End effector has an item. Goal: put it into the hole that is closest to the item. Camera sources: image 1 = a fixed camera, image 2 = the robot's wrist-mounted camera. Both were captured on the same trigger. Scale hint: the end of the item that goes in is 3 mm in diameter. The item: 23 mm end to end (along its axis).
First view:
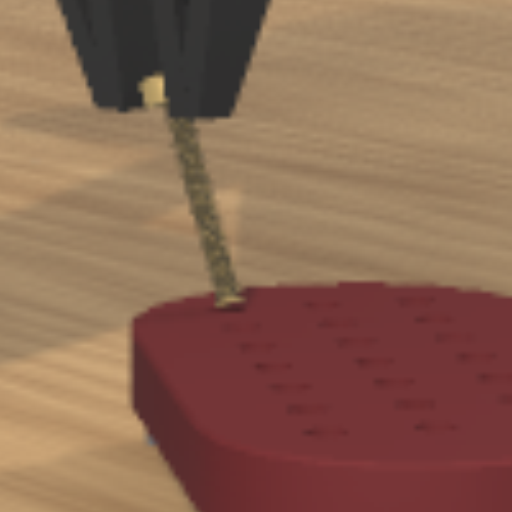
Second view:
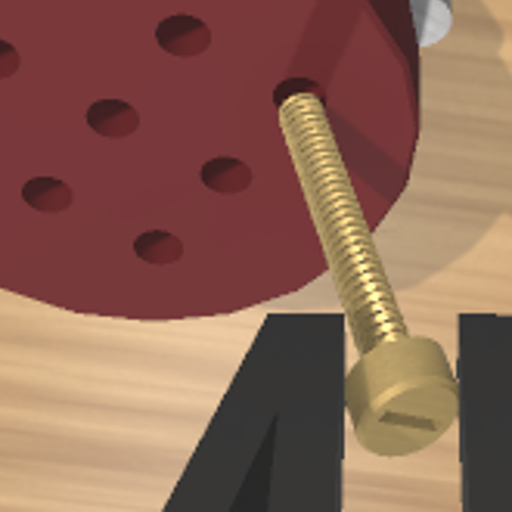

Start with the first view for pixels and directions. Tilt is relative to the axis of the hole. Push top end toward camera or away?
toward

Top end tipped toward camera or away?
away

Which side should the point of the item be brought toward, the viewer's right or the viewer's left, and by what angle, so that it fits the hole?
The viewer's left, 14.1°
